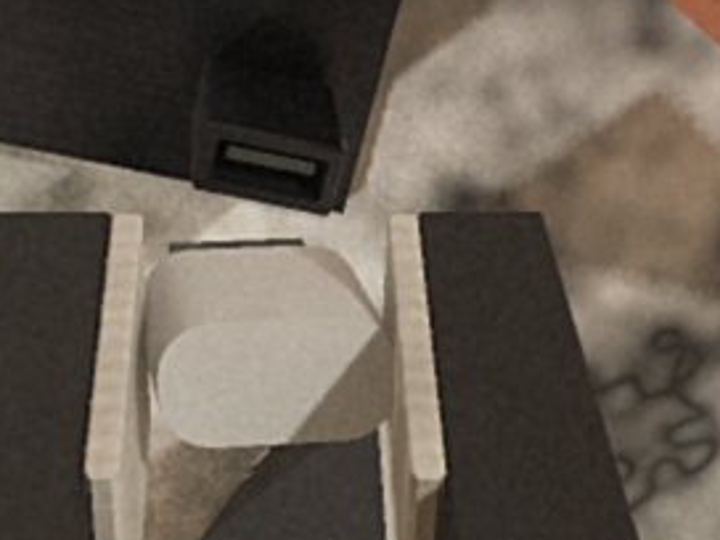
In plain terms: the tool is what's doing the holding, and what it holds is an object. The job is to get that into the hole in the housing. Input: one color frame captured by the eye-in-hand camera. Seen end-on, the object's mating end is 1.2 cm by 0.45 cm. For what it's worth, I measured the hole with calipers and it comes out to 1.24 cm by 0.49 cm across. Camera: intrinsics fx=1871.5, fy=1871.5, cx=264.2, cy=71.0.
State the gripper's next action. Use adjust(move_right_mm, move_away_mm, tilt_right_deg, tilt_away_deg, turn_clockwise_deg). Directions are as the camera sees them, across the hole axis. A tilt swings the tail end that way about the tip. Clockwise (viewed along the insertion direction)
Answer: adjust(4.0, 6.0, -5, 9, 14)

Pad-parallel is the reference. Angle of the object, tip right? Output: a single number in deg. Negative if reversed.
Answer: -6

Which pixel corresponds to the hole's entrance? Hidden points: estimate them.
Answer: (269, 170)

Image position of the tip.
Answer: (235, 264)

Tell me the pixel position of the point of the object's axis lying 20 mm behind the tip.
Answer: (260, 330)

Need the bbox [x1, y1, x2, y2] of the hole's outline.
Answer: [208, 138, 330, 202]

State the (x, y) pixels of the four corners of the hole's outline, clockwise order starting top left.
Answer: (218, 138), (330, 161), (319, 202), (208, 179)

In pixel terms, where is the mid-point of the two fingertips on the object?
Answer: (264, 317)

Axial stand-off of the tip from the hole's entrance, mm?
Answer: 37.0 mm

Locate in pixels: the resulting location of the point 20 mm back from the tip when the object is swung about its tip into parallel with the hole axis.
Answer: (242, 369)

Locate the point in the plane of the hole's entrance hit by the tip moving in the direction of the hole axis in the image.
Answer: (227, 121)
